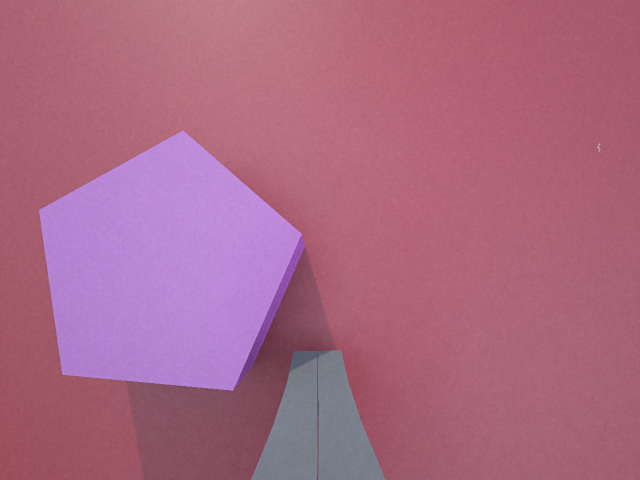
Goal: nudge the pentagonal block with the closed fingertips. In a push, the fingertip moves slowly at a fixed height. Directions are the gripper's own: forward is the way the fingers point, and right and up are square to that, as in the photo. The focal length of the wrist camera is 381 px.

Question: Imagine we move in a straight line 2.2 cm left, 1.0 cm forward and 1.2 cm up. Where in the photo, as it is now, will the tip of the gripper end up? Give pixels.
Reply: (245, 309)

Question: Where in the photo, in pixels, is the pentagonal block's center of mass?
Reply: (183, 267)

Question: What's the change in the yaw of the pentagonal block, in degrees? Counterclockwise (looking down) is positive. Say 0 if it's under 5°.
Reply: 0
